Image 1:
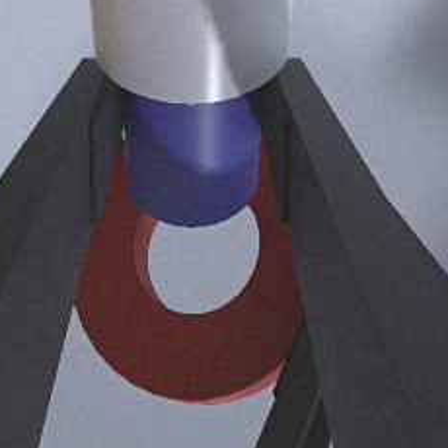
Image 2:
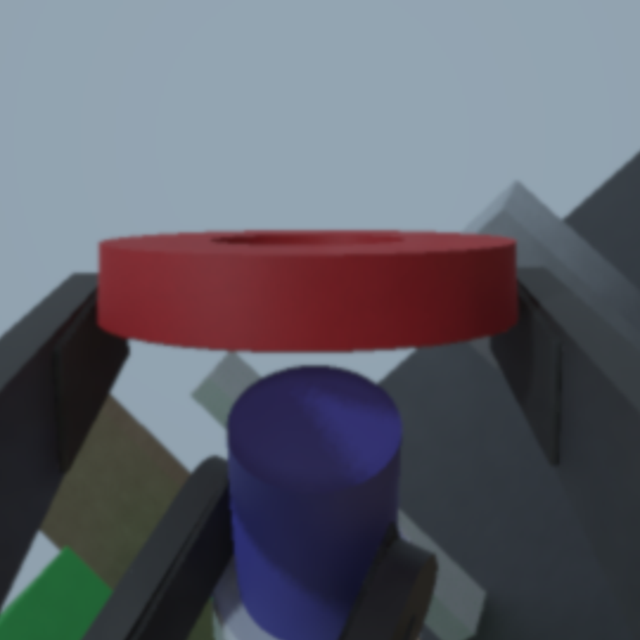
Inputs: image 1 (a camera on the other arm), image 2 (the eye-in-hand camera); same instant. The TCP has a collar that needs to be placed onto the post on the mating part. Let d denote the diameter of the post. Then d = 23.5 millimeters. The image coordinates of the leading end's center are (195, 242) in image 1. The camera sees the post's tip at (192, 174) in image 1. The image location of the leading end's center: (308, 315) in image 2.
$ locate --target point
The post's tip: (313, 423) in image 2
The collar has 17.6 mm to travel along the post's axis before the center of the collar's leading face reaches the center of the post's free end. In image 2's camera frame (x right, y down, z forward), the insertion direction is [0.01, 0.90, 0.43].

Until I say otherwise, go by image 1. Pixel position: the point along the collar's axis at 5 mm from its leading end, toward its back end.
(201, 248)
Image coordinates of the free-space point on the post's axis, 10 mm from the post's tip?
(192, 213)
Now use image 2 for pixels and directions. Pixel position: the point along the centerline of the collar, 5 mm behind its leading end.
(307, 275)
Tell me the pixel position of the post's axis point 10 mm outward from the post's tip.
(312, 364)
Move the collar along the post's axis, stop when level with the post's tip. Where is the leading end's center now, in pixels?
(310, 422)
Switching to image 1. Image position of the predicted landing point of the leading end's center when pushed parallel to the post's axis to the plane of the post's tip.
(195, 174)
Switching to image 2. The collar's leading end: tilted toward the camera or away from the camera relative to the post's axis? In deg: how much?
29 degrees toward
